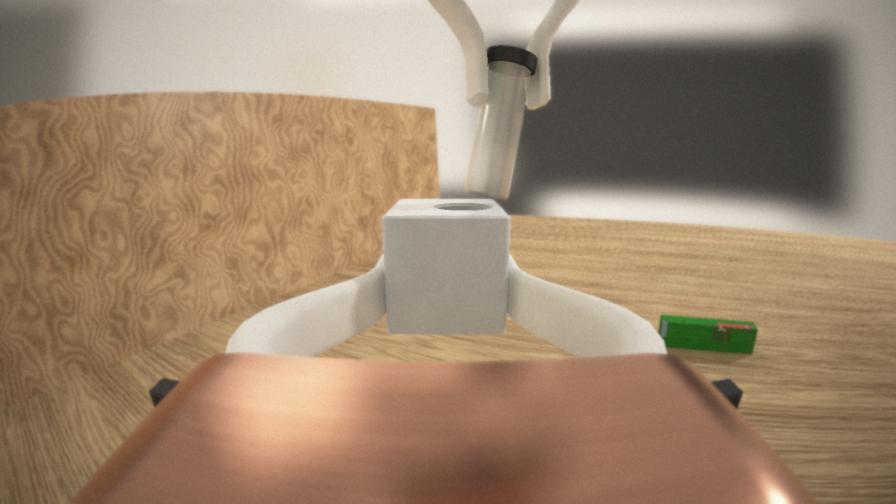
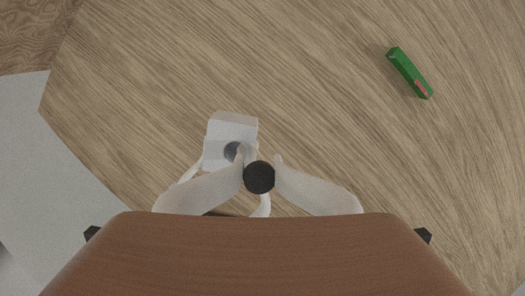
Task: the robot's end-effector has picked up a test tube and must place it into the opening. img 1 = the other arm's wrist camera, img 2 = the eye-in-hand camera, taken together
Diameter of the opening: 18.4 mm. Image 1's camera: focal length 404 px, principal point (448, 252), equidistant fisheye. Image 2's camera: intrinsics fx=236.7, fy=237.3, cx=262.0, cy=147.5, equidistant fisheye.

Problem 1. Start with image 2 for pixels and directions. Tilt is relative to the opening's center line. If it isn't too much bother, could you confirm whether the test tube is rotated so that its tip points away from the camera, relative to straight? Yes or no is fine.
Yes
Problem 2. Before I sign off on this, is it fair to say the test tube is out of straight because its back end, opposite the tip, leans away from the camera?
No
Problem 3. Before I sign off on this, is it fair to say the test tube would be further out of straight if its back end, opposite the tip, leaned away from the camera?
No
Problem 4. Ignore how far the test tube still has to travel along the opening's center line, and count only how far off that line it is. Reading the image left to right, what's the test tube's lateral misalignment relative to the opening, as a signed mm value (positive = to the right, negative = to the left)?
+8.3 mm
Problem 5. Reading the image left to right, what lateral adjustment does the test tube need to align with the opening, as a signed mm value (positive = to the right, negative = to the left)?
-8.3 mm
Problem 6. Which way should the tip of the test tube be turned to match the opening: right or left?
Right
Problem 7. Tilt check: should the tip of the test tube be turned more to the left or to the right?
right
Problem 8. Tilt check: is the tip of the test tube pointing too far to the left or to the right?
left
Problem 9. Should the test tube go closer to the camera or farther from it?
Farther
